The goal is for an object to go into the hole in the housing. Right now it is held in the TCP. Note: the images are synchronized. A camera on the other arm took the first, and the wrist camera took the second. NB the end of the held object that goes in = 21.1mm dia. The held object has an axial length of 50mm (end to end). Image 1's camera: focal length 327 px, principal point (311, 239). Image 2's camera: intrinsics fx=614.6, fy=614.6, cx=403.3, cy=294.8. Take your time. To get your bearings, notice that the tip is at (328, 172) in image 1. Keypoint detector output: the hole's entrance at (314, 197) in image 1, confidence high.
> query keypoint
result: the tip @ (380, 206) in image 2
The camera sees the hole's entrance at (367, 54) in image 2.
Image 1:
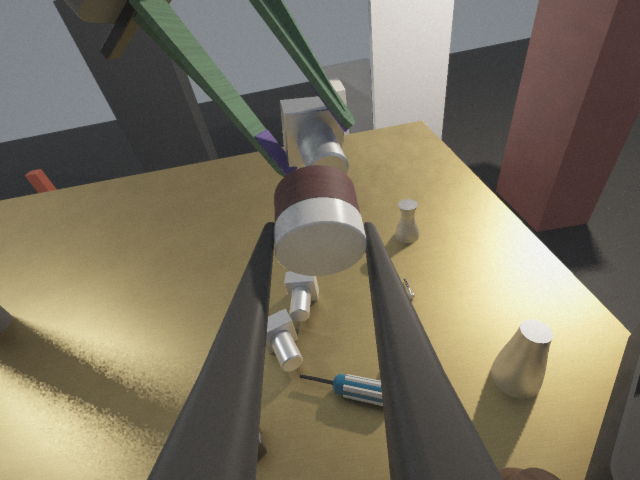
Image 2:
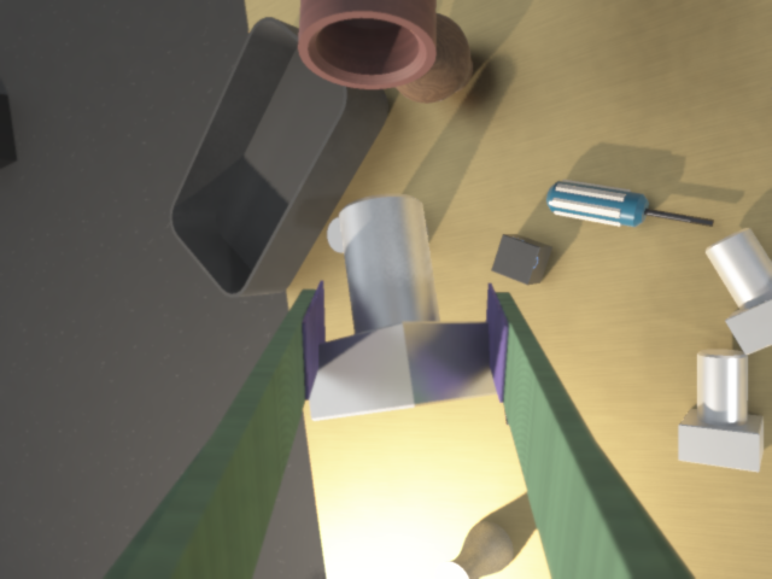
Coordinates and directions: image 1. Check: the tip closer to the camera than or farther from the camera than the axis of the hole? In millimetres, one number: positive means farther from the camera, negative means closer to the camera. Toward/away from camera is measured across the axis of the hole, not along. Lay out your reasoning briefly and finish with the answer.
Image 1: tip at (328, 172), hole at (314, 197)
Image 2: tip at (380, 206), hole at (367, 54)
Let g be the gap along the axis, d the offset away from image 1's camera, and s the offset to the right in image 1
s ≈ 7.5 mm
In image 1 it looks 11.1 mm out along the axis: 0.71 g - 0.7 d + 0.03 s = 11.1
In image 2 it looks 35.5 mm out along the axis: 0.85 g + 0.41 d + 0.33 s = 35.5
Solving: g = 31.1 mm, d = 16.0 mm
Final answer: 16.0
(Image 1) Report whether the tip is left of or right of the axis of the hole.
right
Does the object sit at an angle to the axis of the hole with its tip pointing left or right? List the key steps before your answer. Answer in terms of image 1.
Tip at (328, 172)
30 mm back along its center line: (316, 141)
If it were straight, that would be at (322, 135)
The difference has a component of 6.8 px left
At about 1.83 px/mm, that's 6.8 / 1.83 = 3.7 mm
Its back end leans asin(3.7 / 30) = 7° that way, so its tip points right
Final answer: right
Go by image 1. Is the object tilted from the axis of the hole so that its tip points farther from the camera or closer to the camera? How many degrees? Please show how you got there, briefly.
Tip at (328, 172)
30 mm back along its center line: (316, 141)
If it were straight, that would be at (322, 135)
The difference has a component of 4.3 px farther from the camera
At about 1.55 px/mm, that's 4.3 / 1.55 = 2.8 mm
Its back end leans asin(2.8 / 30) = 5° that way, so its tip points closer to the camera
Final answer: closer, 5°
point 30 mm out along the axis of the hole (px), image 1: (308, 149)
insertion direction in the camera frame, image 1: [0.08, 0.79, -0.61]
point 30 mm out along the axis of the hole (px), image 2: (364, 177)
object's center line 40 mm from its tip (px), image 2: (402, 365)
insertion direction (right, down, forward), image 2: [0.01, -0.98, 0.18]
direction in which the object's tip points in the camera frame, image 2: [-0.14, -0.98, 0.17]
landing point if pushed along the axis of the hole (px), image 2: (382, 92)
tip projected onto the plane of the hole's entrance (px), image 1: (336, 220)
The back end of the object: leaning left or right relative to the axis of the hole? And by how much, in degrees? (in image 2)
right, 9°
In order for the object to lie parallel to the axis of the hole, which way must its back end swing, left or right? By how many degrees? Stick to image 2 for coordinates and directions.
left, 9°
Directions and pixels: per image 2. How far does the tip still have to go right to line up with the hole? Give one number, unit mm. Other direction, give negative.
-4.0
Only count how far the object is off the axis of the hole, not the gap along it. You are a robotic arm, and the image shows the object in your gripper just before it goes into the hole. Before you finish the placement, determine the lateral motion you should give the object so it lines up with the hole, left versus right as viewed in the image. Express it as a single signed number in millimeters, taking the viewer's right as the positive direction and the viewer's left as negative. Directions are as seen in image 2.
-4.0 mm
